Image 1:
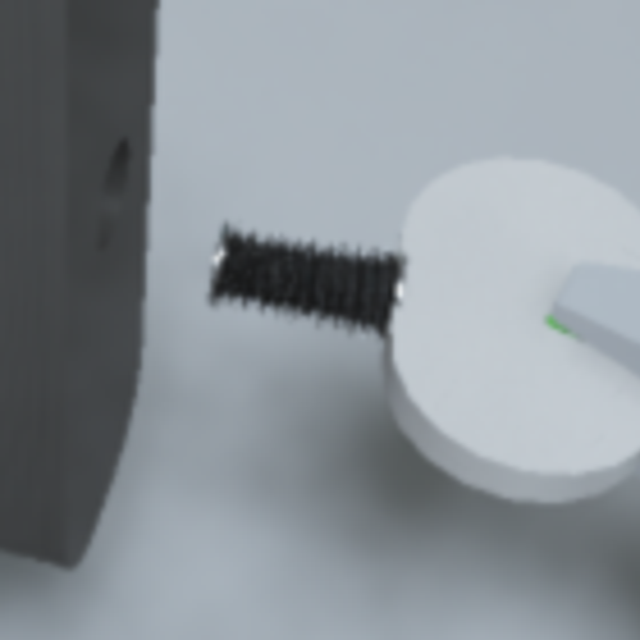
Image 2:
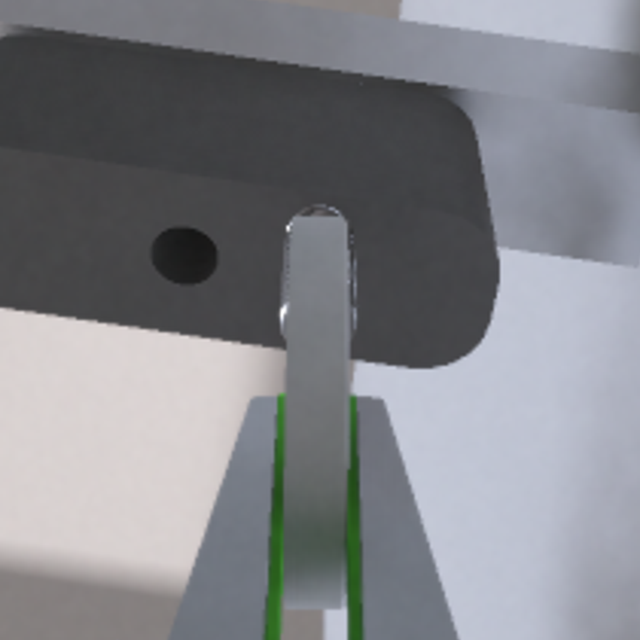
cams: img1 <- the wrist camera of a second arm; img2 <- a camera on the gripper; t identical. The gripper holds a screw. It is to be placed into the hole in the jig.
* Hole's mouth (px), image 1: [113, 193]
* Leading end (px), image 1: [215, 263]
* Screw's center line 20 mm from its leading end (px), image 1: [401, 298]
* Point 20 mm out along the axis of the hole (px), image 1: [322, 238]
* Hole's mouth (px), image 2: [184, 256]
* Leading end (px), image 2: [319, 234]
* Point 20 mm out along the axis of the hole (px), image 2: [153, 351]
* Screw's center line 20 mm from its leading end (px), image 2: [318, 324]
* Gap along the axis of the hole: 8 mm
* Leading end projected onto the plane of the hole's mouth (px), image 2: [323, 202]
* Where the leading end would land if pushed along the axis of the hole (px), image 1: [144, 247]
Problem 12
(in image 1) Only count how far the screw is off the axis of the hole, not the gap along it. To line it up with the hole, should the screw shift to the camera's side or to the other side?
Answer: the camera's side
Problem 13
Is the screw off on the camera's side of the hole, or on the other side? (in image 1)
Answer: the other side
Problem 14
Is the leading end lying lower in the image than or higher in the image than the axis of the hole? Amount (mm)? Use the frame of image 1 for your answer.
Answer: 5 mm lower
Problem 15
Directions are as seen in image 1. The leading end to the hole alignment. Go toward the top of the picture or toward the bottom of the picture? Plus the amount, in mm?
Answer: 5 mm up
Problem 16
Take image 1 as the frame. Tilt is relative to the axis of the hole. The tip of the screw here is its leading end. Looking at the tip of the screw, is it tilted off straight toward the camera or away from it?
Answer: Toward
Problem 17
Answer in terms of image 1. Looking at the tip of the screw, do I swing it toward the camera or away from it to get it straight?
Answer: Away
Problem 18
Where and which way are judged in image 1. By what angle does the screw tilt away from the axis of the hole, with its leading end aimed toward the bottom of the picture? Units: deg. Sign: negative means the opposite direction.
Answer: +2
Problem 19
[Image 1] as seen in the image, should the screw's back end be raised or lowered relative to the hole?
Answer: it should be lowered.
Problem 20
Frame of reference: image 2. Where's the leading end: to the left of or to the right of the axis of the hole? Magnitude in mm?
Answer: 19 mm right
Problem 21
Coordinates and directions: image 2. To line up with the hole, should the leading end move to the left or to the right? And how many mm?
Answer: 19 mm left
